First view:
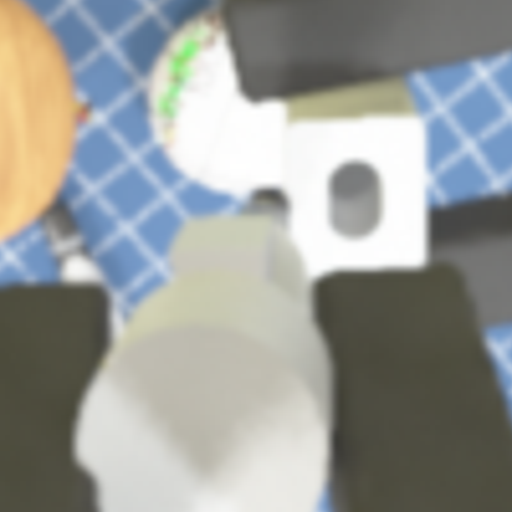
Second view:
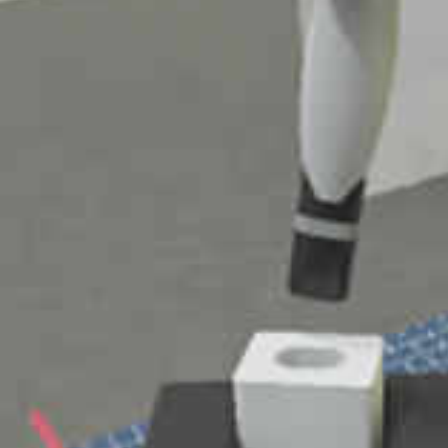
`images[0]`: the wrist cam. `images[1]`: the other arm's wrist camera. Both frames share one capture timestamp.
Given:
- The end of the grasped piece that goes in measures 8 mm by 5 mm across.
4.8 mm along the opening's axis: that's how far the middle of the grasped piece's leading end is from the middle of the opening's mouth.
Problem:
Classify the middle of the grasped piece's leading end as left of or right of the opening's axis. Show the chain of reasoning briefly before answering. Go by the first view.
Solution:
Tip at [269, 224], opening at [354, 200]
Gap along the axis ≈ 4.8 mm
Pushed straight in, it lands at [268, 207]
Its miss has a component of 86.4 px left
Scale that way ≈ 10.01 px/mm
Offset = 86.4 / 10.01 = 8.6 mm
Final answer: Left
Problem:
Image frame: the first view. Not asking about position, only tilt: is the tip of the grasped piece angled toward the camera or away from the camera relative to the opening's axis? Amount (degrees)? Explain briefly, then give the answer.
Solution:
If it were straight, the grasped piece would be seen about 21° from end-on
It's seen about 12° from end-on
Its tail end leans 21 - 12 = 9° toward the camera, so its tip points away from the camera
Final answer: Away, 9 deg
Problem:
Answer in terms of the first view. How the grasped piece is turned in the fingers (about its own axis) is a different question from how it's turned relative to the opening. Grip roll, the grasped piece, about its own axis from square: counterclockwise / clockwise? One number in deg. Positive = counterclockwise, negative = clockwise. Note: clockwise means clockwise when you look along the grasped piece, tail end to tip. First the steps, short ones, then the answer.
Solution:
Across its tip, its midline runs from [245, 224] to [294, 224]
Square in the fingers, that would run from [245, 225] to [294, 223]
So it's rolled about 1° clockwise
Final answer: -1
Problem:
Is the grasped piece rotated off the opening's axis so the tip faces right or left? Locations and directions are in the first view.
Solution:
Right
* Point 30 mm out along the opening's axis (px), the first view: [378, 324]
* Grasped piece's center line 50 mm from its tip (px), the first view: [225, 371]
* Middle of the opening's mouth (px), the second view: [310, 357]
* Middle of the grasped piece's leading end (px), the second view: [317, 293]
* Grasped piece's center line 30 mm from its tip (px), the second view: [352, 47]
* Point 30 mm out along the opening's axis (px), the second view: [299, 107]
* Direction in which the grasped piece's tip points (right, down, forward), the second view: [-0.13, 0.90, 0.41]
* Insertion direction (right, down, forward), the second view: [0.04, 0.89, 0.46]
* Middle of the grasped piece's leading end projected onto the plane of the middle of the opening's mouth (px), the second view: [318, 328]
